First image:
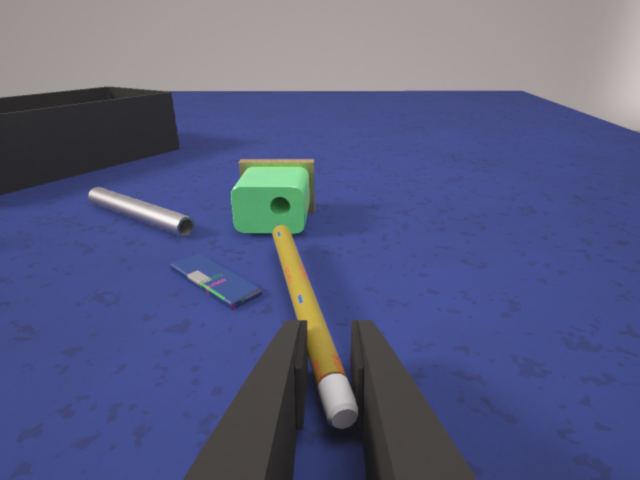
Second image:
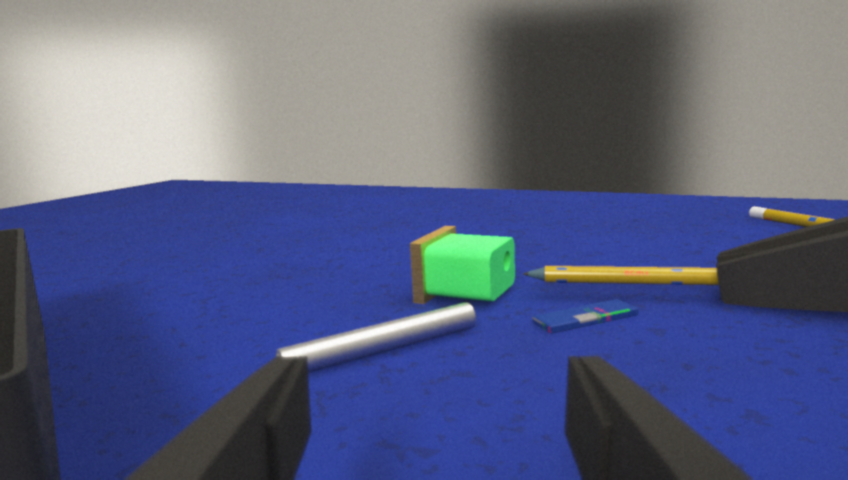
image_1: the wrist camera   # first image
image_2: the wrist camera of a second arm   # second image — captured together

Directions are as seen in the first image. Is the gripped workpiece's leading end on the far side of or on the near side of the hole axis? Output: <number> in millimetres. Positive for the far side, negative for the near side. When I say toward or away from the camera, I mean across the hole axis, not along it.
5.9

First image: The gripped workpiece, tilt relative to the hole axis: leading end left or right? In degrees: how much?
14 degrees left

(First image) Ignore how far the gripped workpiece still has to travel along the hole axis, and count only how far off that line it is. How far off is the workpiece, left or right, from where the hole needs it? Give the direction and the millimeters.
2.0 mm right

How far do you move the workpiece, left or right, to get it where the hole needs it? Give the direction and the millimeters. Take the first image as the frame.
2.0 mm left
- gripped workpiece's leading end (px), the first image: (278, 224)
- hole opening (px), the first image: (280, 206)
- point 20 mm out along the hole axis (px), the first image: (274, 221)
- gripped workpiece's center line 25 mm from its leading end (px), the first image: (285, 246)
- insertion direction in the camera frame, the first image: [0.05, -0.43, 0.90]
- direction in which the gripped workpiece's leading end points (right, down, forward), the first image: [-0.22, -0.42, 0.88]
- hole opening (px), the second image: (507, 260)
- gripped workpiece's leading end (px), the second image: (523, 273)
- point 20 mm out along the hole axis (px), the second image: (545, 263)
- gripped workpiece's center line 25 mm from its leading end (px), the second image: (573, 274)
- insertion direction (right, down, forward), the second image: [-0.89, -0.06, 0.45]
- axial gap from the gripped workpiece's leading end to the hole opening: 8.5 mm
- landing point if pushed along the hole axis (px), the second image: (507, 272)
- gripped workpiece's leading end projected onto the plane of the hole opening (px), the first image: (280, 217)

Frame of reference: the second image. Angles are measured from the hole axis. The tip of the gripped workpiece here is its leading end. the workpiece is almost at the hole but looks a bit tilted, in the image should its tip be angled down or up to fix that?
its tip should be angled up.

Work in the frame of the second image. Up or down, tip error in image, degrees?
Down 4°
